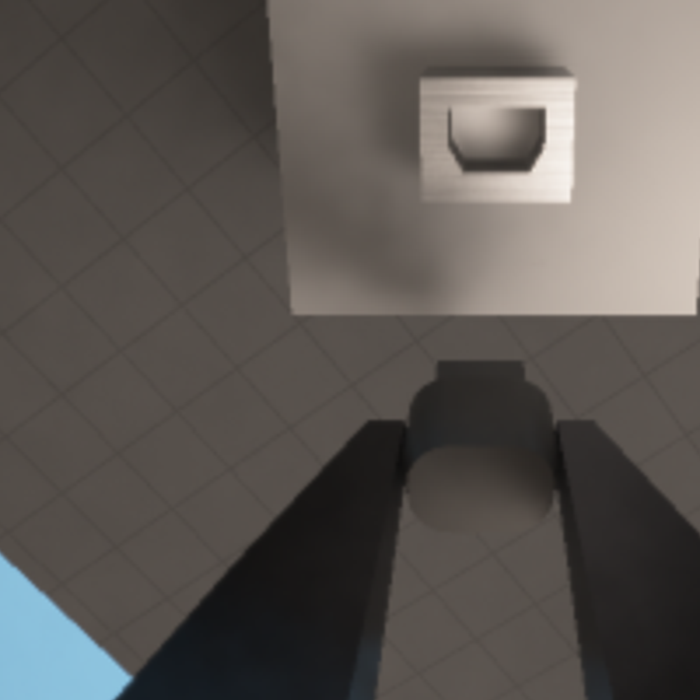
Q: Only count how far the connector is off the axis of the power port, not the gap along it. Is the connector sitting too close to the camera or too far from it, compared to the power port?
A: Too far
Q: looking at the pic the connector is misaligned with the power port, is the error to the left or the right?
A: to the left
